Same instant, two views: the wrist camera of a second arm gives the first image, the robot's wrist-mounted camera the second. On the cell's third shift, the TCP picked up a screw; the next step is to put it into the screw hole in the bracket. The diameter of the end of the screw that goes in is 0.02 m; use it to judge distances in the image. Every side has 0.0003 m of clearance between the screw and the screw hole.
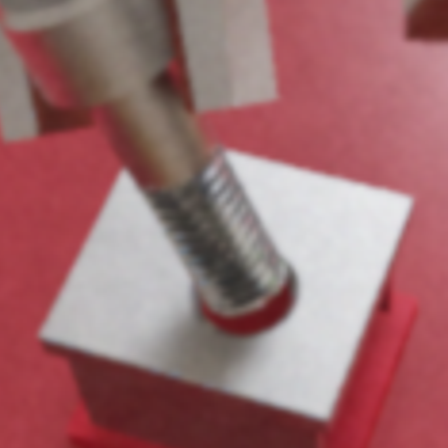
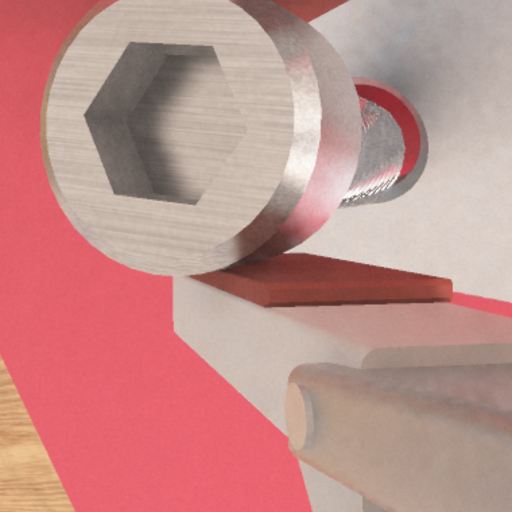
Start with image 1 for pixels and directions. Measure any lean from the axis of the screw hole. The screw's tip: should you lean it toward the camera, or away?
away

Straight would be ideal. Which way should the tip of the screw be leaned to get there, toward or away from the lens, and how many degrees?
Away from the lens, 17°

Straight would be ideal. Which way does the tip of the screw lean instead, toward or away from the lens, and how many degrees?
Toward the lens, 17°

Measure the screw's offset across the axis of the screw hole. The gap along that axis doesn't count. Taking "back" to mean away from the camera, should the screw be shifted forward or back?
back

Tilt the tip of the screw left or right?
Left
